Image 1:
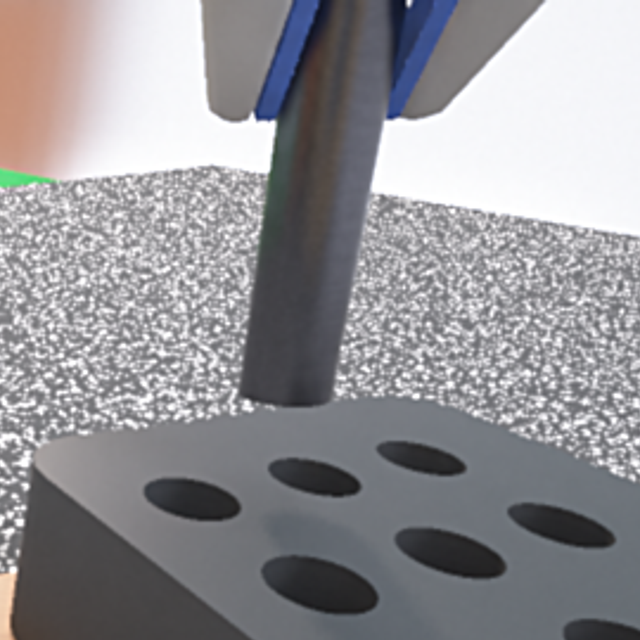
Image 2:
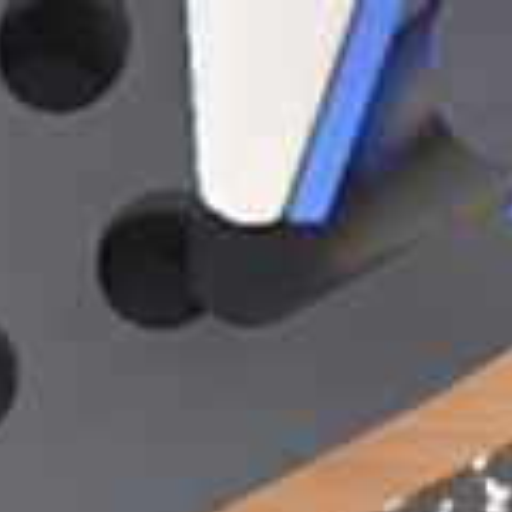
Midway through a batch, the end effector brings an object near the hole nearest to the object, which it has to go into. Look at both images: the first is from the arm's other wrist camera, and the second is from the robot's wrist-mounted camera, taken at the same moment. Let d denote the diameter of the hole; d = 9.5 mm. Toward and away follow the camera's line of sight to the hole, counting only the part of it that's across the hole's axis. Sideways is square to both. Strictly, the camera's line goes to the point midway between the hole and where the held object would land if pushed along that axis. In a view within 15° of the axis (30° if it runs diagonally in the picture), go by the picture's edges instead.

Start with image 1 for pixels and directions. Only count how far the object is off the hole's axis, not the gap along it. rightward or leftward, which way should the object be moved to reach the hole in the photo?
rightward

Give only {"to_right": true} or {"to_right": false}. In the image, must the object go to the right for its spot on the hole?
{"to_right": true}

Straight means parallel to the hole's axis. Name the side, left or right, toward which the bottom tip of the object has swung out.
right

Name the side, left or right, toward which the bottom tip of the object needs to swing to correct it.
left

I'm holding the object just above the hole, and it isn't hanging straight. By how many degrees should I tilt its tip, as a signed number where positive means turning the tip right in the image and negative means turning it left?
-6°

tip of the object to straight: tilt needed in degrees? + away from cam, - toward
+2°

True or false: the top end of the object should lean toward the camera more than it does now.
True
